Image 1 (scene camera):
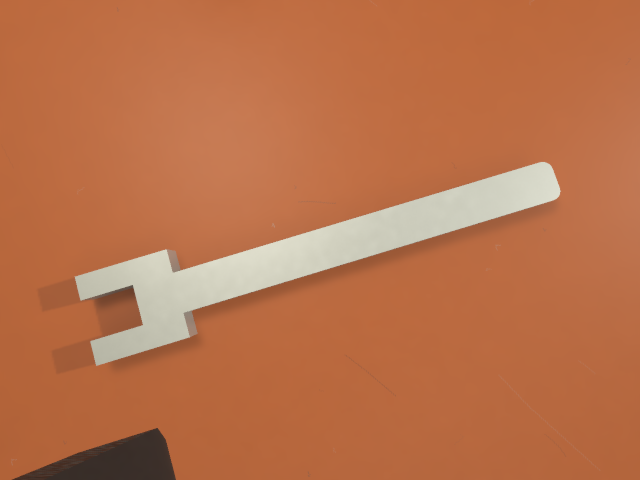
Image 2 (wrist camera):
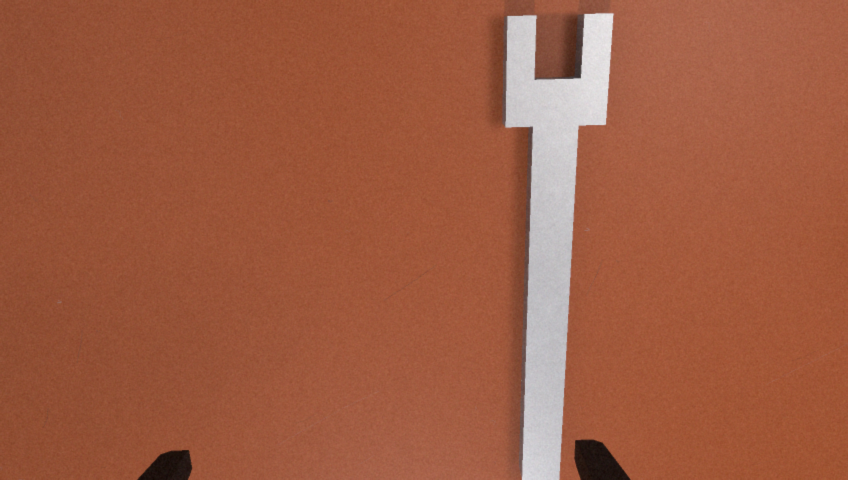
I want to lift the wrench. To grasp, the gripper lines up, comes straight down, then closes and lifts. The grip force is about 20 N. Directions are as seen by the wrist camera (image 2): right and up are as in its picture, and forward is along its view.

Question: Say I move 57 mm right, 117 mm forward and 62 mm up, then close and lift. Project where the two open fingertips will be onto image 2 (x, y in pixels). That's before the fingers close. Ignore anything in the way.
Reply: (452, 193) and (648, 187)

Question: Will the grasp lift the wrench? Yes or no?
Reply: No
